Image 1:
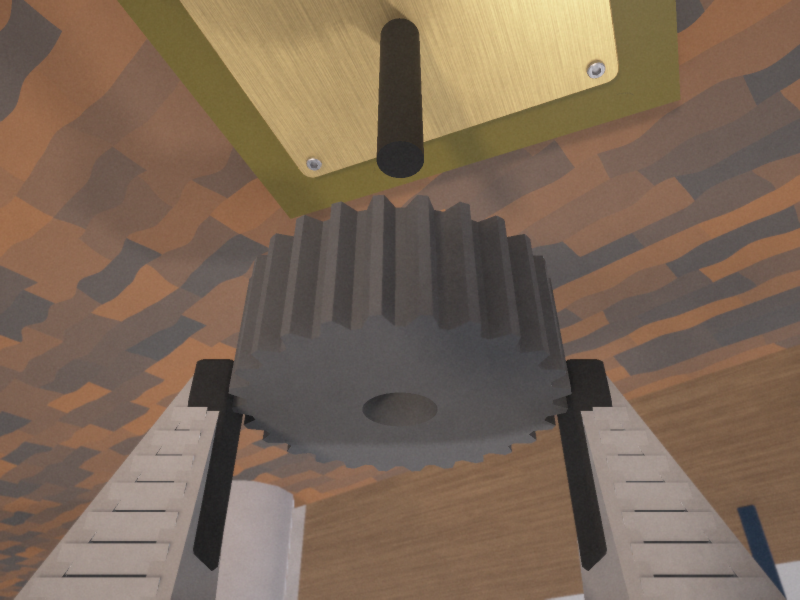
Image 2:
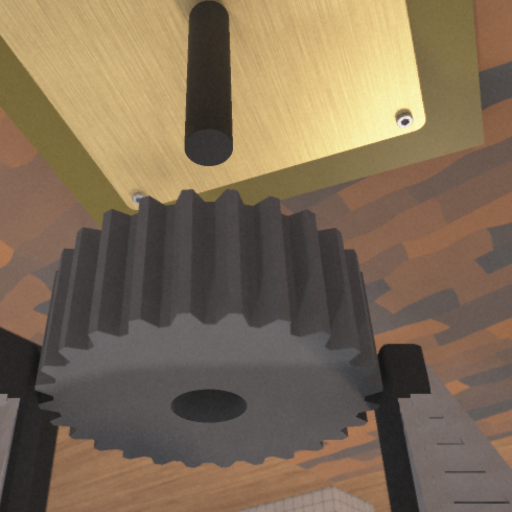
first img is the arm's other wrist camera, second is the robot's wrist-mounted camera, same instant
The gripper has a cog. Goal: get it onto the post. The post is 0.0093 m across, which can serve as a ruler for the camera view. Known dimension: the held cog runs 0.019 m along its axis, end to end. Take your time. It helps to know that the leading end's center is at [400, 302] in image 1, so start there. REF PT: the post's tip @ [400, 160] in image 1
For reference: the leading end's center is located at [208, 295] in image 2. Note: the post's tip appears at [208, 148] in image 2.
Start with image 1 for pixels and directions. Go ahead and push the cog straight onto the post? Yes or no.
Yes. It's lined up and straight, so guide it straight on.
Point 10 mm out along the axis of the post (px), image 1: [400, 196]
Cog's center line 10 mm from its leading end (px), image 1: [400, 355]
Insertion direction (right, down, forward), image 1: [0.00, -0.81, 0.59]
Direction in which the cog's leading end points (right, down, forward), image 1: [0.00, -0.81, 0.59]
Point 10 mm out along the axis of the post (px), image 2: [208, 186]
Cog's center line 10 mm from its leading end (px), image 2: [208, 350]
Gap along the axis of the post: 34 mm
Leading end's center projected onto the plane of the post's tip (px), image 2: [209, 148]
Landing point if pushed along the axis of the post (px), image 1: [399, 160]
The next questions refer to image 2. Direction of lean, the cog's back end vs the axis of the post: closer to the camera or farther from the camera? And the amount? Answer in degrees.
0 degrees
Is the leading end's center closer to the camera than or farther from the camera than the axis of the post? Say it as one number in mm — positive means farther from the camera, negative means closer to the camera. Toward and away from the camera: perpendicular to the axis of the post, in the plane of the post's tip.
0
